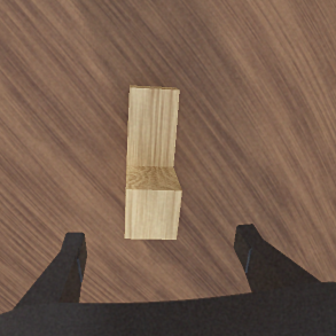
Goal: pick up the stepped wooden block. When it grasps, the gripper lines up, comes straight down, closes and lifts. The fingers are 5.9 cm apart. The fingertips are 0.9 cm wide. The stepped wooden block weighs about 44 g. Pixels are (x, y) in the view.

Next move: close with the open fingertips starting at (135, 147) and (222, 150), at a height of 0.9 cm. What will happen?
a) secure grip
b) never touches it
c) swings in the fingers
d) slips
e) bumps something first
e
